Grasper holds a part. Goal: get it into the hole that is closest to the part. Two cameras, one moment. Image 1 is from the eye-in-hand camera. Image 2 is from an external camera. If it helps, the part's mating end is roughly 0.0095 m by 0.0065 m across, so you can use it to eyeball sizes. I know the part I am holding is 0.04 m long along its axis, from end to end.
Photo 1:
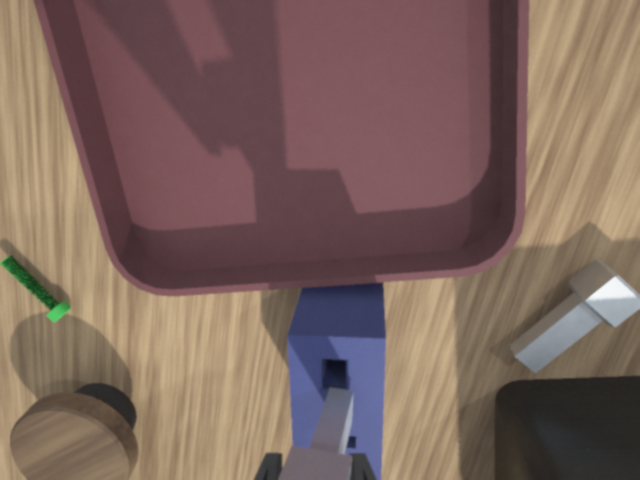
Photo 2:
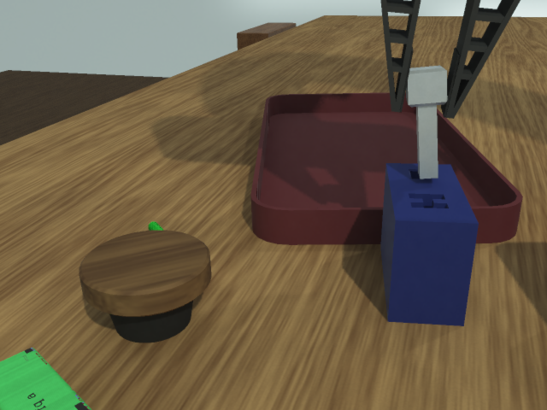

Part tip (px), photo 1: [341, 404]
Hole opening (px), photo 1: [334, 375]
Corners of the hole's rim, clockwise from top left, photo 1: [321, 359], [346, 361], [346, 391], [322, 389]
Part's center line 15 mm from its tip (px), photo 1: [331, 438]
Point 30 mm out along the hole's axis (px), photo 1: [323, 460]
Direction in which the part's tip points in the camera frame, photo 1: [0.20, -0.24, 0.95]
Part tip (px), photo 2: [427, 175]
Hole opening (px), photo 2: [419, 174]
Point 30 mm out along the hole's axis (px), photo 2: [426, 98]
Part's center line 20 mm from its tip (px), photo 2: [426, 123]
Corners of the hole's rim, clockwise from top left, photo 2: [409, 169], [427, 170], [430, 178], [412, 178]
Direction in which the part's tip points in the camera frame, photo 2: [0.11, 0.95, 0.29]
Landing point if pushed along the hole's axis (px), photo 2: [427, 181]
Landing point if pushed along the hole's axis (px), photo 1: [341, 398]
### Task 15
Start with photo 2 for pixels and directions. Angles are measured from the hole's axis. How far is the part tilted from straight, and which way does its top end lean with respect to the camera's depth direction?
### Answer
5 degrees, top end away from the camera
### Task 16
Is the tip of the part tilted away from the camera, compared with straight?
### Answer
No
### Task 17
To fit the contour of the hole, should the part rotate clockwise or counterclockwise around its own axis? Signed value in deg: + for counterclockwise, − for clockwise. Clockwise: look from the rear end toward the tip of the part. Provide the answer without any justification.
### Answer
2
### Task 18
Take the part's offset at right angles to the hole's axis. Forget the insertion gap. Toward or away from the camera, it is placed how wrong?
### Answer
Too much toward the camera
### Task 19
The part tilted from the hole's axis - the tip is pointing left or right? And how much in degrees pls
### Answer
6° right
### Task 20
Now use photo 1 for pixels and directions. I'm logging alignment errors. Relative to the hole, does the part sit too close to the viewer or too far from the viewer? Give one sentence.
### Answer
It sits too far from the viewer.
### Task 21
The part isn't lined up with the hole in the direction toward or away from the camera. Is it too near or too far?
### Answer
Too far
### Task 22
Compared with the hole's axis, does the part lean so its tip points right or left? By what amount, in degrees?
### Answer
6° right
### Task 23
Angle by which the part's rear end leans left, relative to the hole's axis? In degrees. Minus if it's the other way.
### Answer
6
